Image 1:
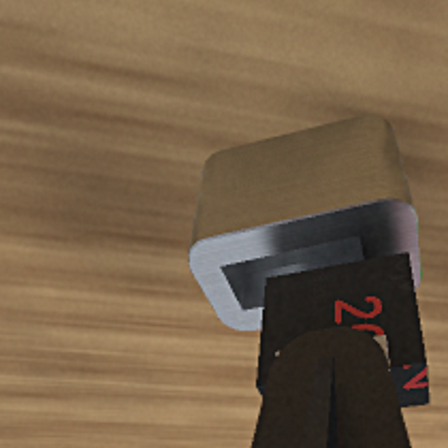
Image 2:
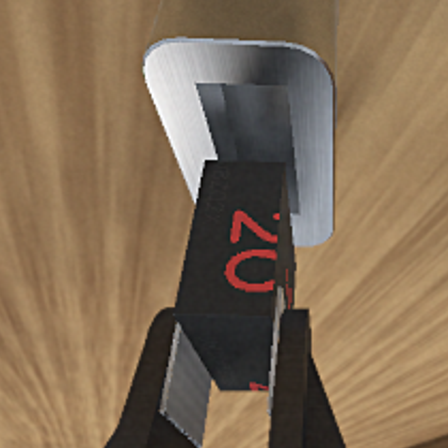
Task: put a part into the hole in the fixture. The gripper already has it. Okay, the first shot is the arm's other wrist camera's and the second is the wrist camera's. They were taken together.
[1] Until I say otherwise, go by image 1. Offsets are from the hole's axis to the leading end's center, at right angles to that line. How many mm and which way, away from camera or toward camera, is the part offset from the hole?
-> 1.3 mm toward the camera.
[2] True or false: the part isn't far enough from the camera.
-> True
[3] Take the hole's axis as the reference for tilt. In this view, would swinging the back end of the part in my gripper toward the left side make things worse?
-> Yes
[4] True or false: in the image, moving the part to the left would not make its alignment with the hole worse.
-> True
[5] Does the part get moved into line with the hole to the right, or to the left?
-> left
